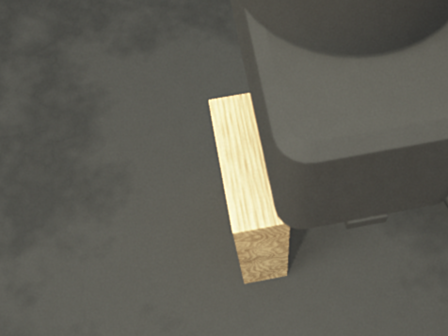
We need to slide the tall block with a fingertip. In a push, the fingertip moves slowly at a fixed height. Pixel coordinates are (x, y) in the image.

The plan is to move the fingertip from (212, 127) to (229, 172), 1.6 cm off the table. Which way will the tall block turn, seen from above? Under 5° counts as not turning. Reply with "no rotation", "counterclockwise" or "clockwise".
no rotation
